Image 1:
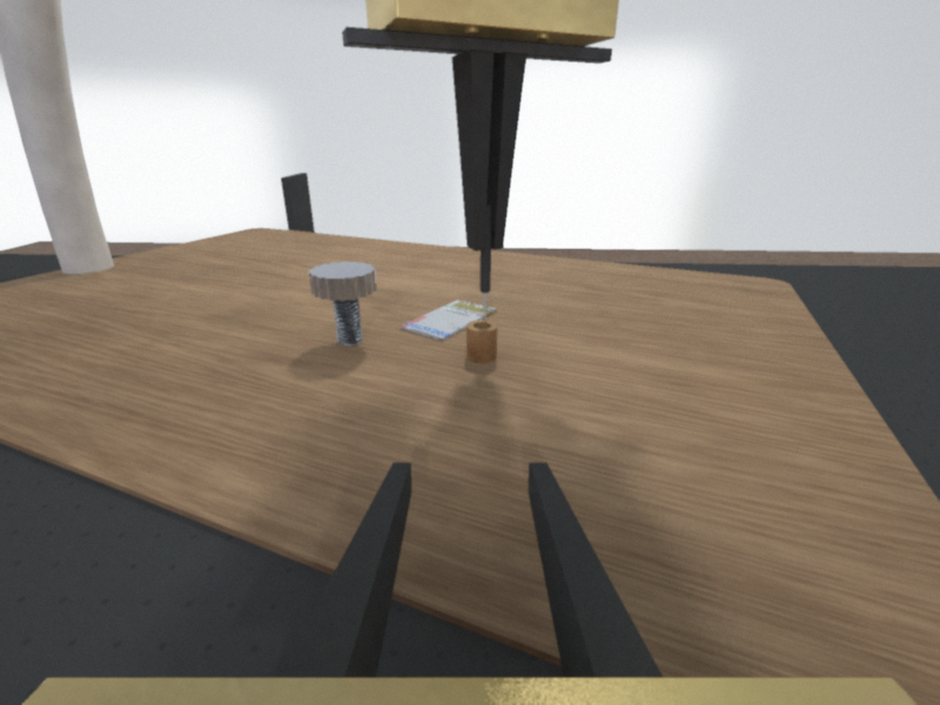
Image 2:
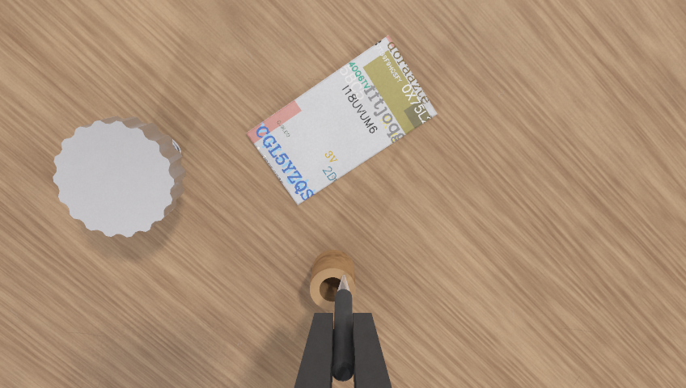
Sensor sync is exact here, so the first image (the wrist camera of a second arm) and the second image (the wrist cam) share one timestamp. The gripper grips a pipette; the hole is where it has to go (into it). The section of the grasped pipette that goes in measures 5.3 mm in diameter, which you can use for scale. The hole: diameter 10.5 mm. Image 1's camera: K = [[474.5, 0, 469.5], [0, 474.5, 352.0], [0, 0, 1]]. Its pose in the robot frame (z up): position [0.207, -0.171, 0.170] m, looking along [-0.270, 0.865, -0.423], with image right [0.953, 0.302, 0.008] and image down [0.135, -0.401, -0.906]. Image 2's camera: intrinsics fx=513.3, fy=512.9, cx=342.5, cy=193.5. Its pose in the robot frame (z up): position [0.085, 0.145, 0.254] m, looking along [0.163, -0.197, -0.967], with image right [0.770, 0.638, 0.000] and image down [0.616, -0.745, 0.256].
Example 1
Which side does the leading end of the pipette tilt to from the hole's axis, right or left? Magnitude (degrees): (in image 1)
right, 1 deg
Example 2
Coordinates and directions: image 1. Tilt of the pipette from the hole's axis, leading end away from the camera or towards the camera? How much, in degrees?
0 deg
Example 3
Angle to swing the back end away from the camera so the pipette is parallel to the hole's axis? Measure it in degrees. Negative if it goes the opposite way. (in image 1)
0
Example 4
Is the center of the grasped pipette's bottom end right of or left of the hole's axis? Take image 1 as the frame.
right
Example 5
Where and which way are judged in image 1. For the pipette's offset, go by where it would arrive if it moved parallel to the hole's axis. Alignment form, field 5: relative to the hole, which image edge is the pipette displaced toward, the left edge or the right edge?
Right edge
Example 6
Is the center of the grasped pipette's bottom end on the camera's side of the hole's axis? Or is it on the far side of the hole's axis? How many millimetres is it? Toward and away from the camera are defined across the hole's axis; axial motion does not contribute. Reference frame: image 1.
far side, 7.2 mm
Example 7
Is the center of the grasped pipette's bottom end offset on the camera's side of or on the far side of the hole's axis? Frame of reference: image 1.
far side
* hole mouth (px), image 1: (482, 325)
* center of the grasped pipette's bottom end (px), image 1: (484, 320)
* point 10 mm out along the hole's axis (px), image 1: (482, 309)
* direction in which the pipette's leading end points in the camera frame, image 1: [0.00, 0.91, 0.42]
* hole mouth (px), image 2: (332, 289)
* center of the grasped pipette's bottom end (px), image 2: (343, 275)
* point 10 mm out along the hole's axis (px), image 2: (332, 301)
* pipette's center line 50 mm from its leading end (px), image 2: (343, 343)
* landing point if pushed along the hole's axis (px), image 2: (343, 275)
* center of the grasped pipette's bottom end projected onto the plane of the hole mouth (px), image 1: (484, 321)
